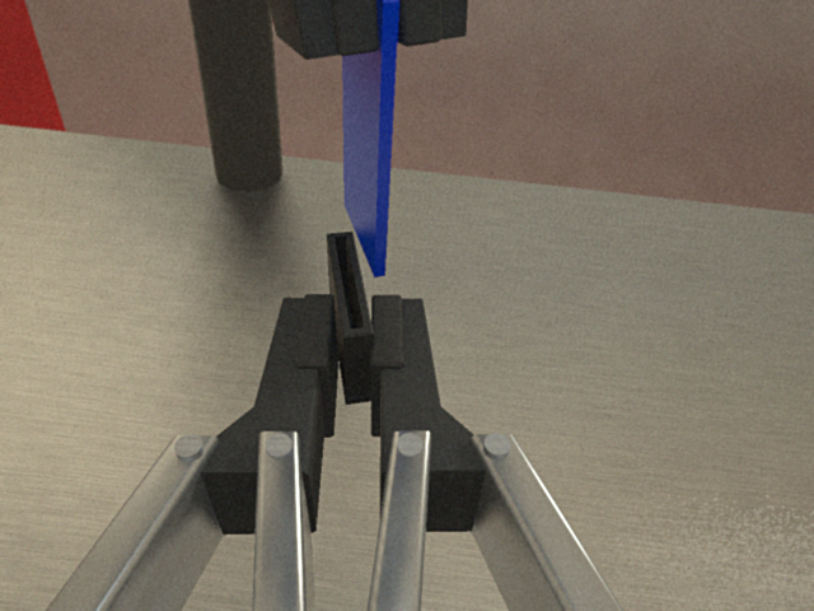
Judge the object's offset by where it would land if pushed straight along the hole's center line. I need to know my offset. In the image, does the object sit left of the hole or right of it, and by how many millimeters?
Right of it, 3.2 mm
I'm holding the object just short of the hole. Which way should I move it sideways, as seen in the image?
Left.
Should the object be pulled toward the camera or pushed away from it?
pulled
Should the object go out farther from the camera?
No
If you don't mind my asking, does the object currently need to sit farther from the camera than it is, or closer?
closer
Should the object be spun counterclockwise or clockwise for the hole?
Clockwise
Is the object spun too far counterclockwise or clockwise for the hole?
Counterclockwise
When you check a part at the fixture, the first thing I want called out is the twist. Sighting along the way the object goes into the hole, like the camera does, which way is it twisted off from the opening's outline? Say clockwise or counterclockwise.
counterclockwise
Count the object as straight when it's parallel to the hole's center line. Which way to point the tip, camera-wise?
Away from the camera.
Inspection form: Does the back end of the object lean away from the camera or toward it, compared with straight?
The back end leans 5° away from the camera.
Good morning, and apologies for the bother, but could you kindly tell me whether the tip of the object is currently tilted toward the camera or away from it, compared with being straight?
Toward
